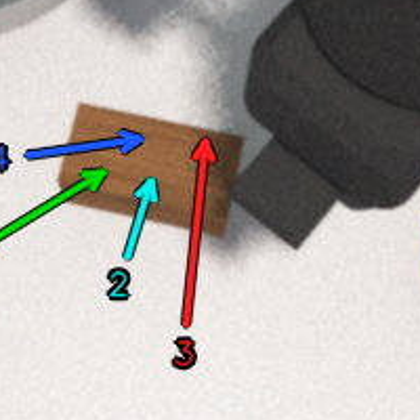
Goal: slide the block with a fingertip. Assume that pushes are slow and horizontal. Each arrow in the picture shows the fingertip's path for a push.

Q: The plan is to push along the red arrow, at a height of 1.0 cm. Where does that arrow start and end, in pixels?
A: From (185, 324) to (205, 141)

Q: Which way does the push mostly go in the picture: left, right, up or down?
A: up

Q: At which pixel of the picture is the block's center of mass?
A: (152, 170)

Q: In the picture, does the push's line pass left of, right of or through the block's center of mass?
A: Right of it

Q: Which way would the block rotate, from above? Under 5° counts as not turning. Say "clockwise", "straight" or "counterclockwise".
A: counterclockwise
